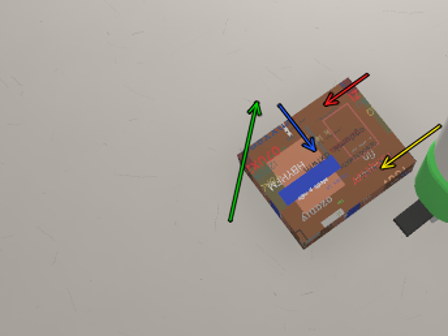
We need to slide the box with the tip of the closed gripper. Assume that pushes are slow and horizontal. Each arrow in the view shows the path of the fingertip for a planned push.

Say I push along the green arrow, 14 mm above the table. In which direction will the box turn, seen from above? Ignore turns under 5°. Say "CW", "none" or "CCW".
CW

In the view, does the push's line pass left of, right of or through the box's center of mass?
Left of it
